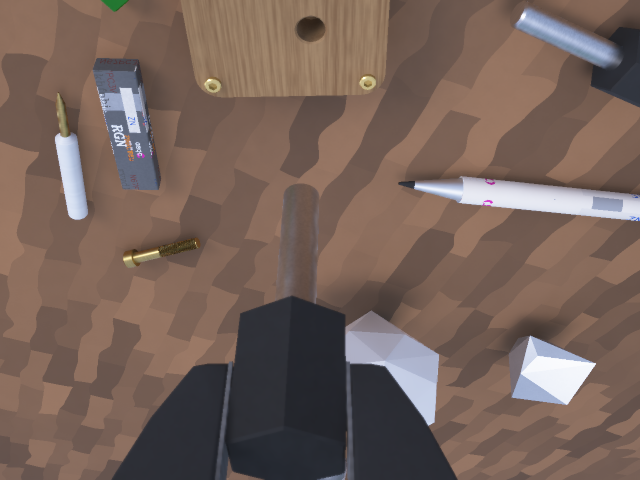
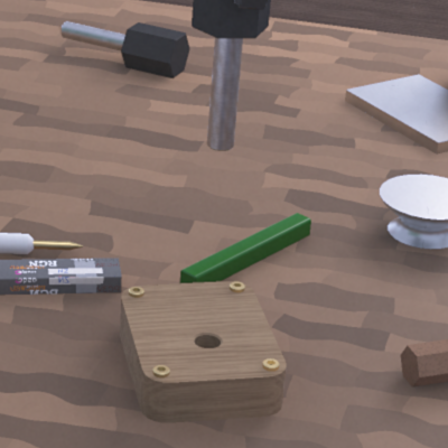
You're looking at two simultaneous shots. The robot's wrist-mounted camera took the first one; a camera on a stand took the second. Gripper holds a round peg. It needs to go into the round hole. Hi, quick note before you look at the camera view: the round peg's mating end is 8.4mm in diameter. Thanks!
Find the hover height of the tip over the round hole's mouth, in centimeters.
6.9 cm
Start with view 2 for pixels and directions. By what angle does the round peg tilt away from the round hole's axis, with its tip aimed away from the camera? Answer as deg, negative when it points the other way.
-1
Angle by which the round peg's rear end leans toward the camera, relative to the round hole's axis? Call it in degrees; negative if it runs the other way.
-1
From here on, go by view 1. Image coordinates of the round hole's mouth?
x=311, y=30
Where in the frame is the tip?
x=301, y=194
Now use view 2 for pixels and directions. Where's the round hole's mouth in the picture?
x=207, y=340
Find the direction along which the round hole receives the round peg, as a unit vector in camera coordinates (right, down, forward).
[-0.05, 0.88, 0.48]
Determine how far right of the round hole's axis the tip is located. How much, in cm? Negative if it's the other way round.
0.0
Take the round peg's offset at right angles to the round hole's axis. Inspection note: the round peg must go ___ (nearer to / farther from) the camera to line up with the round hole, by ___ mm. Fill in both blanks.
Nearer to, 2 mm
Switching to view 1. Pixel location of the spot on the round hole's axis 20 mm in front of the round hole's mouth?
x=310, y=70
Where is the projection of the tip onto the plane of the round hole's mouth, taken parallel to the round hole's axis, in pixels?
x=305, y=30
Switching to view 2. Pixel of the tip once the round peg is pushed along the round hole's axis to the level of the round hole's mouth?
x=206, y=337
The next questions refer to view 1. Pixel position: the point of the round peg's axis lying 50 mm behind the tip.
x=290, y=383
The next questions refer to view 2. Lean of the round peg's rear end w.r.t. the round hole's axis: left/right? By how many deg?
right, 1°
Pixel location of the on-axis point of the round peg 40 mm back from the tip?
x=230, y=20
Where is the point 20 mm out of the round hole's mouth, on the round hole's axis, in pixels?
x=211, y=287
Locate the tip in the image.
x=220, y=146
